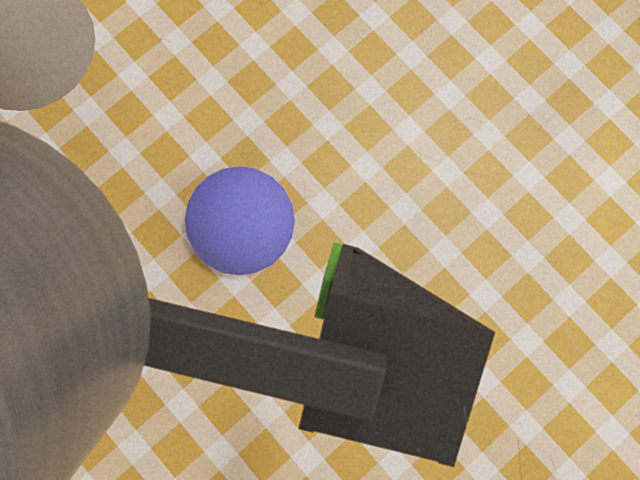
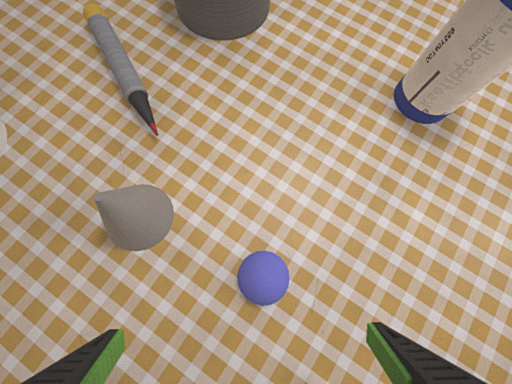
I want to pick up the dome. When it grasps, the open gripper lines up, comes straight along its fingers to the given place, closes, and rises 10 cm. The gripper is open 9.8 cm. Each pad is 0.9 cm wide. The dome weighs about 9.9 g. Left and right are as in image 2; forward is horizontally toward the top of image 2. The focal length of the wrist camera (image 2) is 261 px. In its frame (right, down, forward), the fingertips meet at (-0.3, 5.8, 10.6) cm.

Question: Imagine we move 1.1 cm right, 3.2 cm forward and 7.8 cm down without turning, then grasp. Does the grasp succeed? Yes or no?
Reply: No

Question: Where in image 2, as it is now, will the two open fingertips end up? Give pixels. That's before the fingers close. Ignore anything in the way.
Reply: (194, 260) and (328, 258)
